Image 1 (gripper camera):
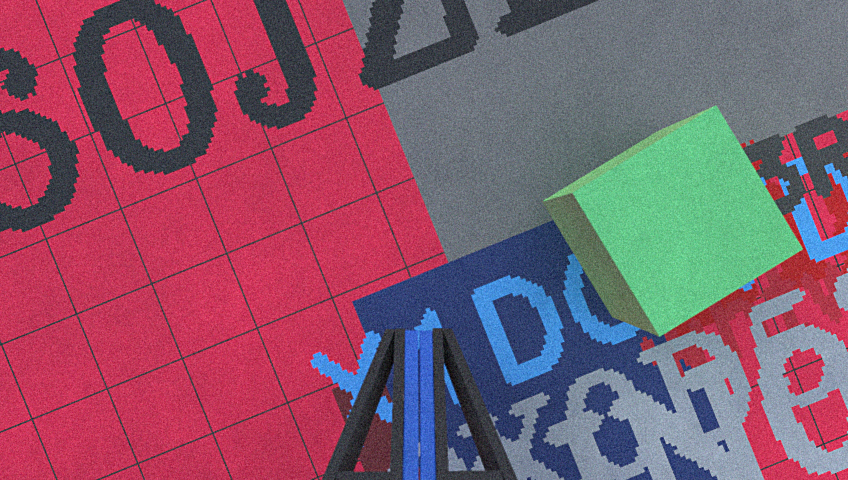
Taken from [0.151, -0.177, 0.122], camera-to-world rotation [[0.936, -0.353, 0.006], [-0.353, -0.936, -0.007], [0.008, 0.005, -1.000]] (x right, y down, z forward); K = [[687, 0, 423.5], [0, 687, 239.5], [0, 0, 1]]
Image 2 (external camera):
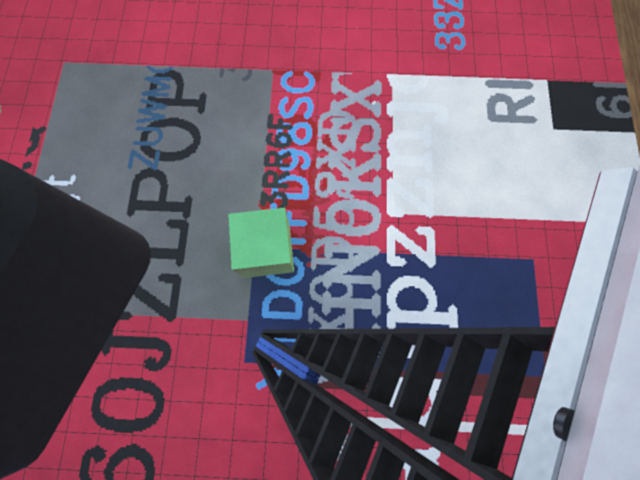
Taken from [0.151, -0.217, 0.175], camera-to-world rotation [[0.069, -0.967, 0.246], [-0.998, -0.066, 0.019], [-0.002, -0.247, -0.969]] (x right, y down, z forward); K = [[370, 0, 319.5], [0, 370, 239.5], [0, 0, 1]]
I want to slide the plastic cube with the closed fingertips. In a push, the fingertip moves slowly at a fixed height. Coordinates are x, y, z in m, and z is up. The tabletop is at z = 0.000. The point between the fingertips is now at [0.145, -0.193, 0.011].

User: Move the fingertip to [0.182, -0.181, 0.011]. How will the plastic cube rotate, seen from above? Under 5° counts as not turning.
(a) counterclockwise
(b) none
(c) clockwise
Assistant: c

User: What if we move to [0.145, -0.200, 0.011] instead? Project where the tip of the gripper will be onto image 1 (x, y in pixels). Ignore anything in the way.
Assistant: [435, 382]
